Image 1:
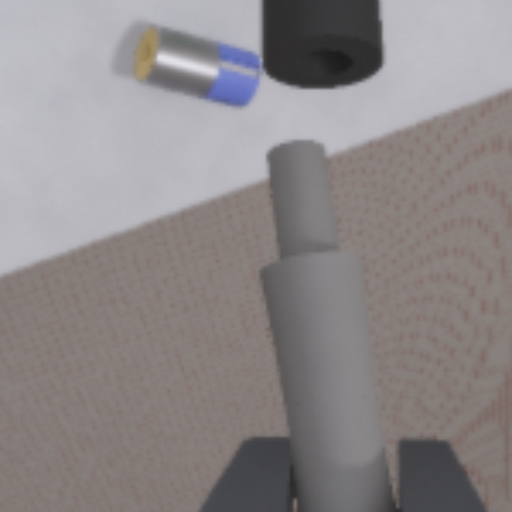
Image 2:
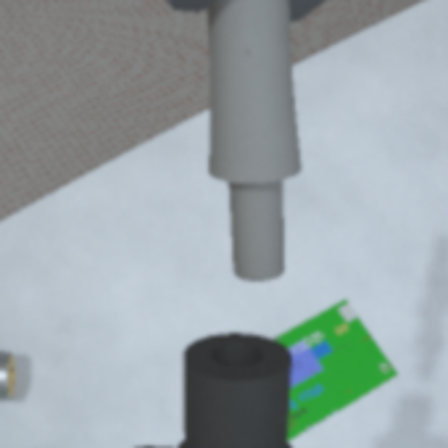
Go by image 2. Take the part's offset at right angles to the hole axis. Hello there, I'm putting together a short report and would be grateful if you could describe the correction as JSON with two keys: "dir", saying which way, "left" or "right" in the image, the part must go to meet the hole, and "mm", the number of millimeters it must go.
{"dir": "left", "mm": 3}
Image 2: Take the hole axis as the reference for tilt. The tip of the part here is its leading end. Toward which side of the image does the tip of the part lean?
Right
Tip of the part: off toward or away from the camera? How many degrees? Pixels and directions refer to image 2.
Away, 3.8°
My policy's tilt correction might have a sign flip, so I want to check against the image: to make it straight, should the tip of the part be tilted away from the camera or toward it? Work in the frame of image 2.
The tip should be tilted toward the camera.
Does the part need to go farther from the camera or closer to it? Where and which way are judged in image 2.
Closer to the camera, by 3 mm.
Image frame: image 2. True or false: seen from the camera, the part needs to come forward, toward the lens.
True
